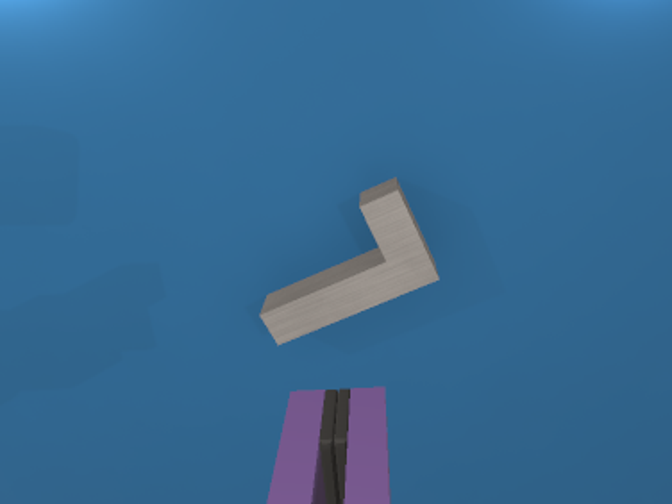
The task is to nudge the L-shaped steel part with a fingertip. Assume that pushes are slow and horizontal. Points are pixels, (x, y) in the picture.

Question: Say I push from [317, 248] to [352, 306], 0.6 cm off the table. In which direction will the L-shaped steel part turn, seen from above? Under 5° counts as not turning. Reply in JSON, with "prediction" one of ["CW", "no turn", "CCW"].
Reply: {"prediction": "CCW"}
